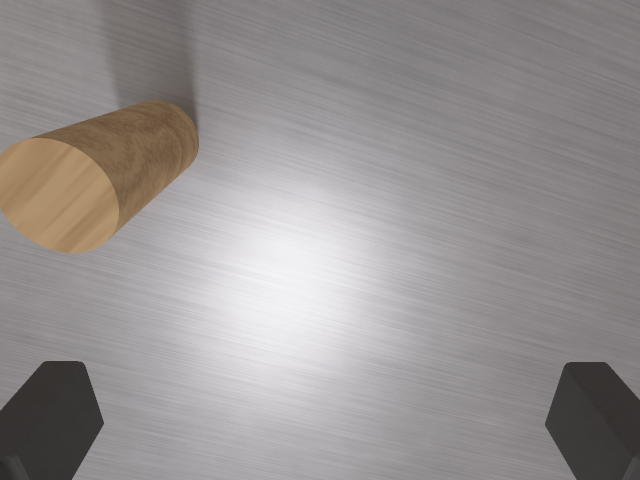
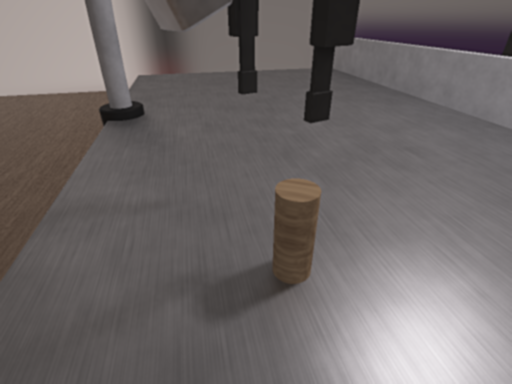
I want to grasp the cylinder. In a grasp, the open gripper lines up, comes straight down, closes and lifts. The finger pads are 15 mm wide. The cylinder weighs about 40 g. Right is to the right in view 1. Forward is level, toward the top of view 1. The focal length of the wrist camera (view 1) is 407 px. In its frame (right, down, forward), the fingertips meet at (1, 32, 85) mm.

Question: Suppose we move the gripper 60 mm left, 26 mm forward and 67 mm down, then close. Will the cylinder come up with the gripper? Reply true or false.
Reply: true

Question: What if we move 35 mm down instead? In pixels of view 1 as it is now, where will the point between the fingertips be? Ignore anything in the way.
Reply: (323, 299)

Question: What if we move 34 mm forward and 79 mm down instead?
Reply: (323, 146)

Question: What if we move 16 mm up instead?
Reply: (323, 464)

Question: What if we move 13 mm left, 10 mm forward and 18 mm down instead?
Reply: (269, 304)
